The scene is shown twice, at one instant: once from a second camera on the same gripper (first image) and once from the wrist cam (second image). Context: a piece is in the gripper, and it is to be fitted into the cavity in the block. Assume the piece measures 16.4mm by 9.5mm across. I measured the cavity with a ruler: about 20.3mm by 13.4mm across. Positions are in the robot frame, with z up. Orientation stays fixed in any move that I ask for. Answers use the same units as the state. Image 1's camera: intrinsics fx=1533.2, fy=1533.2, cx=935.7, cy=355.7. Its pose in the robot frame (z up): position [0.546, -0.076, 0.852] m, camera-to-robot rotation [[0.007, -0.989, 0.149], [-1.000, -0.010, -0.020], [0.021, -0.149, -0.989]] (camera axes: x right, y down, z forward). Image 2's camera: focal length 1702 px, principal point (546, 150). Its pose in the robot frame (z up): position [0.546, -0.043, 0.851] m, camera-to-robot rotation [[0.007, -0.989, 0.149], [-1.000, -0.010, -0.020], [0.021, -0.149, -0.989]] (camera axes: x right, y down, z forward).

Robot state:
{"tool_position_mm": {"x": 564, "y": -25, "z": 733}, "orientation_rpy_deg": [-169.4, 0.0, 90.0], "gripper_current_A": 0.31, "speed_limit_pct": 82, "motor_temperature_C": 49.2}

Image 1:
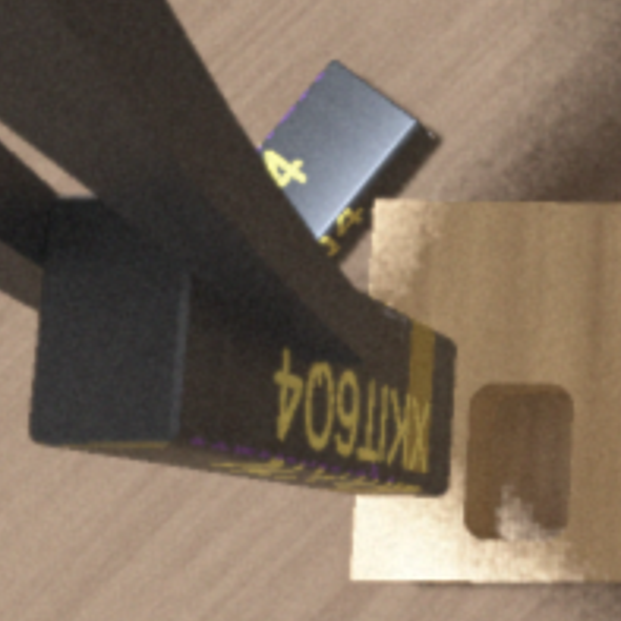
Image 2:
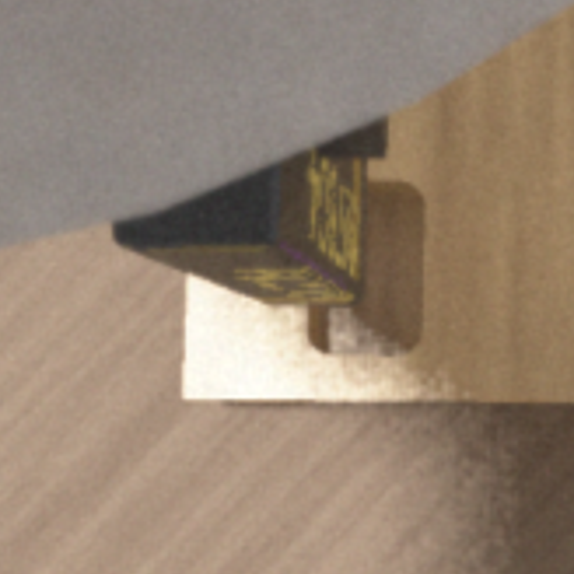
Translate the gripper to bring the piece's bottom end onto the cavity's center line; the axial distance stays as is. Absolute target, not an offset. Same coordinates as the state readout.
{"x": 563, "y": -26, "z": 733}

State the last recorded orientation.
[-169.4, 0.0, 90.0]
